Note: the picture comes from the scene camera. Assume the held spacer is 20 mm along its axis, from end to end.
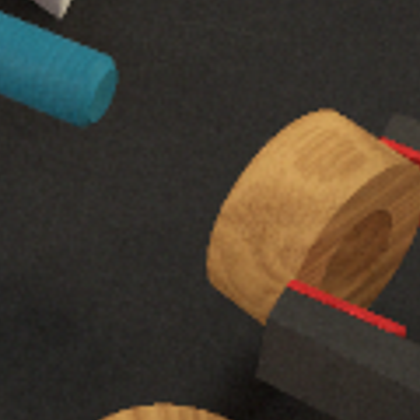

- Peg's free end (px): [103, 95]
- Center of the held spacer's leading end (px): [279, 201]
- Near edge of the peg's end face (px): [95, 91]
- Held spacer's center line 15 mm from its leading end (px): [336, 242]
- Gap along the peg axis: 41 mm
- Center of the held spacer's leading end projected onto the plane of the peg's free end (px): [102, 127]
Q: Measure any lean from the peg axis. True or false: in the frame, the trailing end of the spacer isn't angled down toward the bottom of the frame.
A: False
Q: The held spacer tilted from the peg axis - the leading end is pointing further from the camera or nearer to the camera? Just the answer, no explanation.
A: Further
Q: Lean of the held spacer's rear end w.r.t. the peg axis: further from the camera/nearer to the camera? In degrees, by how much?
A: 13 degrees nearer
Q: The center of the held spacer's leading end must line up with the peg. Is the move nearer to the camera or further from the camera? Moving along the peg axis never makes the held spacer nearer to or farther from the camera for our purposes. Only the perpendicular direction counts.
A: Nearer
